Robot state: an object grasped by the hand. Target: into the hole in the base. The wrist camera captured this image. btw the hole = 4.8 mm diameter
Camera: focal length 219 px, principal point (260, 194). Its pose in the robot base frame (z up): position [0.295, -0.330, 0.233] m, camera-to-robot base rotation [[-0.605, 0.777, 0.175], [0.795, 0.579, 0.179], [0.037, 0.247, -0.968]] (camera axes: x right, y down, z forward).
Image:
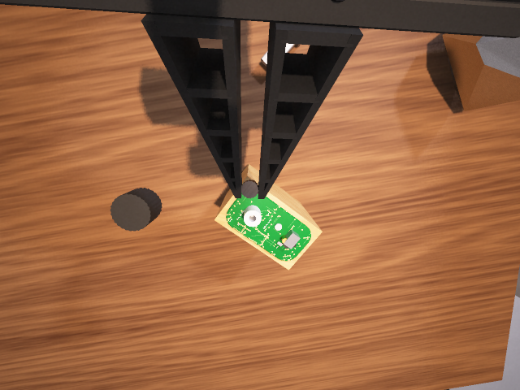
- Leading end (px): (252, 183)
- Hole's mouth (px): (252, 218)
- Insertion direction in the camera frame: [-0.04, -0.25, 0.97]
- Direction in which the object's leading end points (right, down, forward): [0.06, -0.24, 0.97]
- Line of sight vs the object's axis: 12°
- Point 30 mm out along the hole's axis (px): (252, 238)
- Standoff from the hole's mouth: 7.2 mm
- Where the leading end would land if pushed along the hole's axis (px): (252, 180)

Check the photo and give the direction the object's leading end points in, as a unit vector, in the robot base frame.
[-0.05, 0.09, -1.00]

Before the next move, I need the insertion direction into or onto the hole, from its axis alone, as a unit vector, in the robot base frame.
[0.00, 0.00, -1.00]

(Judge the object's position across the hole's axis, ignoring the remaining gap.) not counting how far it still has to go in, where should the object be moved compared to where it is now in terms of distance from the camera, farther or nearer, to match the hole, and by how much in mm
farther, 25.7 mm

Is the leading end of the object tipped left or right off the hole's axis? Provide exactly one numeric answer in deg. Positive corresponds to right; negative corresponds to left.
6

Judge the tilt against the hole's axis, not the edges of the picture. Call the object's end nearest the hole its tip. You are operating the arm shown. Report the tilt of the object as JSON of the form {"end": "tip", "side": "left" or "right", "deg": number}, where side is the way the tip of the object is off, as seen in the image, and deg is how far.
{"end": "tip", "side": "right", "deg": 6}

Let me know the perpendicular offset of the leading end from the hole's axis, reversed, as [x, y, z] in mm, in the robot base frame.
[20.7, 15.2, 0.0]

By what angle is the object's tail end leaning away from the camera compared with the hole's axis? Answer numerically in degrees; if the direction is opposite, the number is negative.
-1

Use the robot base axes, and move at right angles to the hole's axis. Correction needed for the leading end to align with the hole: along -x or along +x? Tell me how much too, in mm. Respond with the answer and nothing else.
+x, 20.7 mm

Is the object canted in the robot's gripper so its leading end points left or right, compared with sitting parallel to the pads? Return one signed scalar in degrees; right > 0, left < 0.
6

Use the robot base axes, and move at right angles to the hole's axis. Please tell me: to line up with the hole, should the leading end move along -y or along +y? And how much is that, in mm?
+y, 15.2 mm
